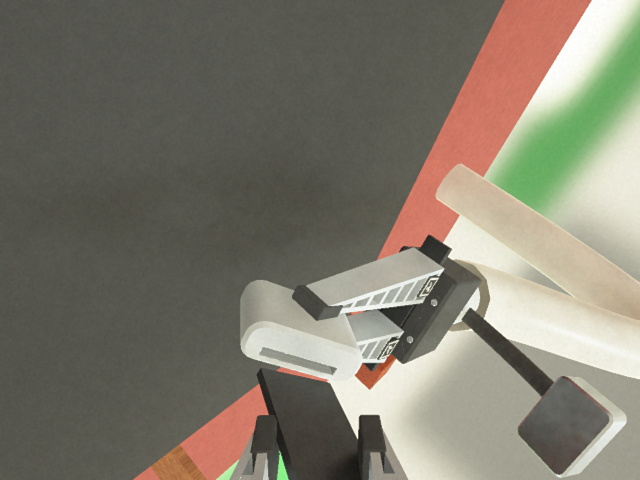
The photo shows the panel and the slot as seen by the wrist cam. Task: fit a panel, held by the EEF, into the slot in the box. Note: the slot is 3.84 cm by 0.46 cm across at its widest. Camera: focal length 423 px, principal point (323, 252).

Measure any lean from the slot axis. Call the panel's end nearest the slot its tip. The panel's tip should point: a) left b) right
b

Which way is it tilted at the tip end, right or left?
left

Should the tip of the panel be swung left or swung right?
It should be swung right.

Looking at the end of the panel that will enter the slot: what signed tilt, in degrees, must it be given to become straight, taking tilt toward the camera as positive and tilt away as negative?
-6.4°

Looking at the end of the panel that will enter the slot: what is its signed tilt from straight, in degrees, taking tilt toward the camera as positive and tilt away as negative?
6.4°

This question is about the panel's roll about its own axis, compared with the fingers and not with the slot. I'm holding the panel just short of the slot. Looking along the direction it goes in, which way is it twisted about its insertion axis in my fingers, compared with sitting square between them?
Clockwise

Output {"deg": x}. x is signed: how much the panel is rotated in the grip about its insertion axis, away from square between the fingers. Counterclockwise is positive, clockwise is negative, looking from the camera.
{"deg": -33.7}

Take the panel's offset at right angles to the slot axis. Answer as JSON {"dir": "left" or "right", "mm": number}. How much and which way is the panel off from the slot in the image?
{"dir": "left", "mm": 3.2}

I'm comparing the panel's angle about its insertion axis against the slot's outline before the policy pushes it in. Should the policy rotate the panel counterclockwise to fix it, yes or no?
Yes.

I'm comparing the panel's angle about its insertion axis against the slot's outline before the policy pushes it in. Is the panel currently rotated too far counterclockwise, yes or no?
No.

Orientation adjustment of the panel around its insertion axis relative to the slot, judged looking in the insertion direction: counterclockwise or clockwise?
counterclockwise
